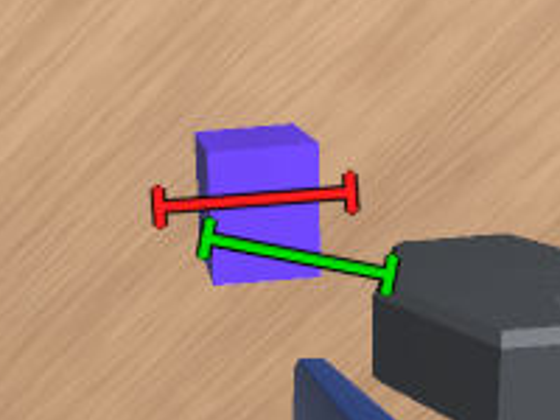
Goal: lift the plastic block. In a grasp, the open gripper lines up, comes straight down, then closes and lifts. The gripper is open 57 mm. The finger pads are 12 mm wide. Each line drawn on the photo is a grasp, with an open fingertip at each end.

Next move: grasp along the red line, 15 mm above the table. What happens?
It's held firmly, and lifts cleanly.
